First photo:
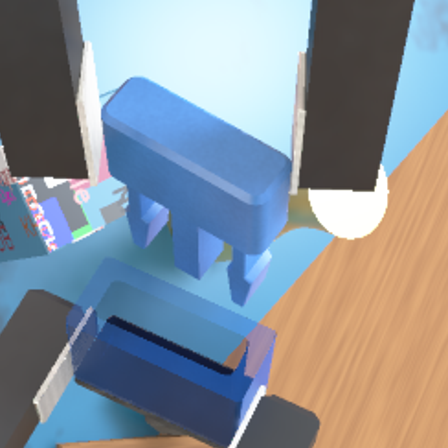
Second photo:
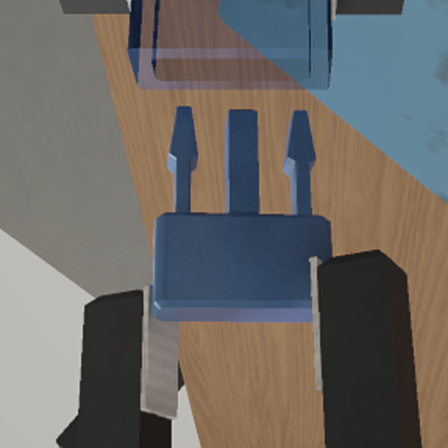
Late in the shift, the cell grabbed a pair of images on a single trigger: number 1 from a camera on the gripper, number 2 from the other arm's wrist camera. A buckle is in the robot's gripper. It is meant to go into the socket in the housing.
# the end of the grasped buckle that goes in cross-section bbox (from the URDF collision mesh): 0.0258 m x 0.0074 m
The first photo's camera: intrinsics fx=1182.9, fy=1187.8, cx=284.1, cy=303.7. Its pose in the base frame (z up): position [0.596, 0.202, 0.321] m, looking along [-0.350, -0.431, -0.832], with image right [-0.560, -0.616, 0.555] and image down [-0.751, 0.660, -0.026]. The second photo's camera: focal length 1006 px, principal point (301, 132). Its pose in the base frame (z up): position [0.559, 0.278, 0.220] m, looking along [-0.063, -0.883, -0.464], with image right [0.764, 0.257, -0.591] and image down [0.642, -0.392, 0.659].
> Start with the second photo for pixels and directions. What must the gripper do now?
Turn the buckle 8° anticlockwise, as seen from its tail end. Shift the buckle 2 mm to the left and 13 mm nearer to the camera. Then guide it straight in.
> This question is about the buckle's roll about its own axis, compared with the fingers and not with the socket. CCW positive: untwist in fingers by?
+31°
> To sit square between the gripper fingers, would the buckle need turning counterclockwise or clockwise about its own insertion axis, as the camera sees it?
Counterclockwise
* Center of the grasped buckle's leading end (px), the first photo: (199, 259)
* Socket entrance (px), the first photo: (171, 327)
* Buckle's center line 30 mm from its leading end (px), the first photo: (196, 159)
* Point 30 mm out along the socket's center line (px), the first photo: (172, 232)
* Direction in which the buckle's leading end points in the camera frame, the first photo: [-0.05, 0.47, 0.88]
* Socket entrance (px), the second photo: (231, 70)
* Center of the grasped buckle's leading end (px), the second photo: (240, 117)
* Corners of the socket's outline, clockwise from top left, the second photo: (150, 58), (310, 58), (309, 81), (156, 80)
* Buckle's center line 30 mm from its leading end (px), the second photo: (243, 278)
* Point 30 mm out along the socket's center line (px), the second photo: (228, 239)
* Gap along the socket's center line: 3 mm
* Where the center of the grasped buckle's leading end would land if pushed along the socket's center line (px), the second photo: (241, 102)
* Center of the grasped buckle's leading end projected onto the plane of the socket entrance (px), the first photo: (198, 268)
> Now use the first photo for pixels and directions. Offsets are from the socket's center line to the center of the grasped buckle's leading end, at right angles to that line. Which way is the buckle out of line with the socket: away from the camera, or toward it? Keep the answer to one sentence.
It is out of line away from the camera.
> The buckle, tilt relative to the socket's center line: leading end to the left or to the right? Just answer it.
Right
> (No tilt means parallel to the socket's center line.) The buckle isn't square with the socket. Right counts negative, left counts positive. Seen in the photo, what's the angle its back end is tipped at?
2°
